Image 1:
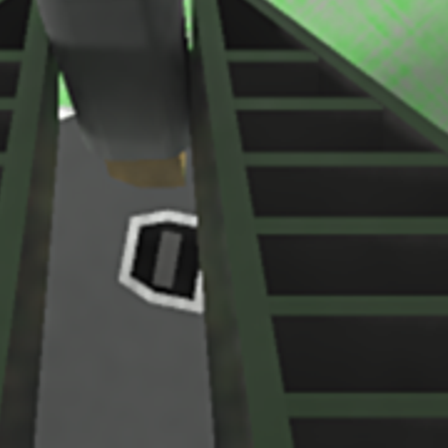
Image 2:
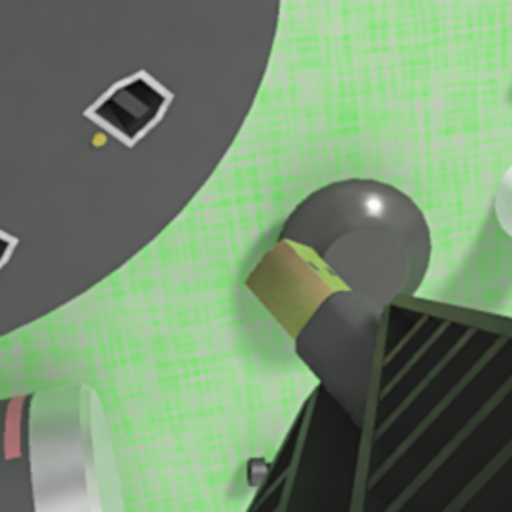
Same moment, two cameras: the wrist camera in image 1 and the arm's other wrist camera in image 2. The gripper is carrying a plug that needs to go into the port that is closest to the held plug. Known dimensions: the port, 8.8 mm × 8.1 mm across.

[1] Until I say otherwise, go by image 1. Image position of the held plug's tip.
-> (147,148)
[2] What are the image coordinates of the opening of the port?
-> (167,257)
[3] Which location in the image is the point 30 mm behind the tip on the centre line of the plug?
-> (122,34)
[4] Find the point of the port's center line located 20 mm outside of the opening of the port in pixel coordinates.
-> (175,214)
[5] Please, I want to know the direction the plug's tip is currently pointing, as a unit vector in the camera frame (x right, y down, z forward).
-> [0.08, 0.48, 0.88]
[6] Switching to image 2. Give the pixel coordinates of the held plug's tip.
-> (279,264)
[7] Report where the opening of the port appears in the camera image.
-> (132,106)
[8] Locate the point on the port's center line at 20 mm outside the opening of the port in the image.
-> (192,193)
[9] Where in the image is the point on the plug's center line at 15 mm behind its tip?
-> (347,339)
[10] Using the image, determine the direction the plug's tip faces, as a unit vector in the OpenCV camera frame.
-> [-0.60, -0.58, 0.55]
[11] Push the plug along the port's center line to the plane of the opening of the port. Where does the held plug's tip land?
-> (157,93)
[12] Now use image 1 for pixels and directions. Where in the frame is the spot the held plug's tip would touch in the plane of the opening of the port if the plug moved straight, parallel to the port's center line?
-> (138,240)
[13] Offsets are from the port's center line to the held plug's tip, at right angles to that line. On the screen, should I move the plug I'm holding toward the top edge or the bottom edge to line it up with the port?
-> bottom
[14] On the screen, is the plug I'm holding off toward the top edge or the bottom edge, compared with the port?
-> top
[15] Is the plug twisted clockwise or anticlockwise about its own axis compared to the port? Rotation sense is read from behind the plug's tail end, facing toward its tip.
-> anticlockwise
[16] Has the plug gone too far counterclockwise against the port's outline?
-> Yes
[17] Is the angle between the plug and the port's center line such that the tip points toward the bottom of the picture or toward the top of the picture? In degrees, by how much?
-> down, 1°
